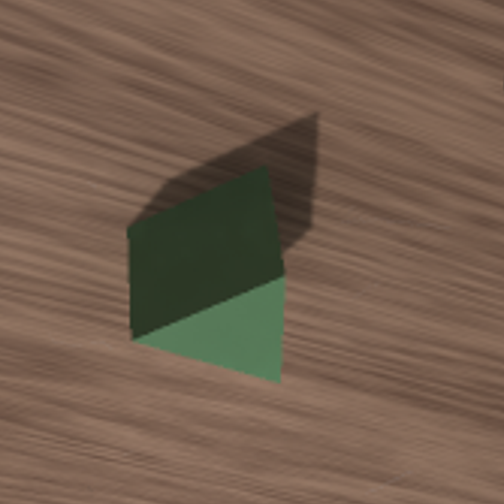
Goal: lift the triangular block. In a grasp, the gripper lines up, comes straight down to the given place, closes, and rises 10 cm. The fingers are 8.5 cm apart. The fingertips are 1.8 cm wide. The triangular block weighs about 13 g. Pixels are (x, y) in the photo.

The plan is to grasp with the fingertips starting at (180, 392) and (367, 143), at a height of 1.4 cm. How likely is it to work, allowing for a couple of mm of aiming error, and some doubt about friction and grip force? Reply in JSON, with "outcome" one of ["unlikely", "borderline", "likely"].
{"outcome": "likely"}
